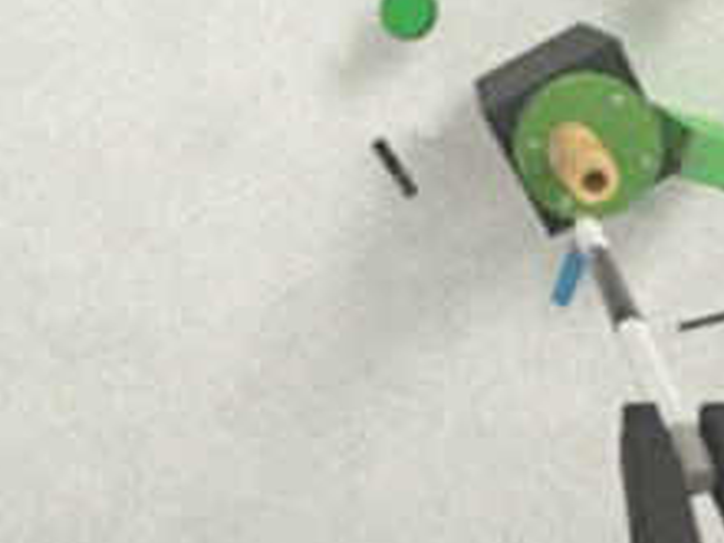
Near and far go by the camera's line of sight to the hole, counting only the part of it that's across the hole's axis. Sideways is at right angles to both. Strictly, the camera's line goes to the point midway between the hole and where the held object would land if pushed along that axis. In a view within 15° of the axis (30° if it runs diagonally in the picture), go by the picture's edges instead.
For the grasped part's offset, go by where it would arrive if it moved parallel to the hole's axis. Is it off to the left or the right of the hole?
left
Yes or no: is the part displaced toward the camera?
Yes
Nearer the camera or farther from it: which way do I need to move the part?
Farther from it.
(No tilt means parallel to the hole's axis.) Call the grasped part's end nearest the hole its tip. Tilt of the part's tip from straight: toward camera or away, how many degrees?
Toward, 4°
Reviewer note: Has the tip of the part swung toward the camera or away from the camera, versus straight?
The tip has swung 4° toward the camera.
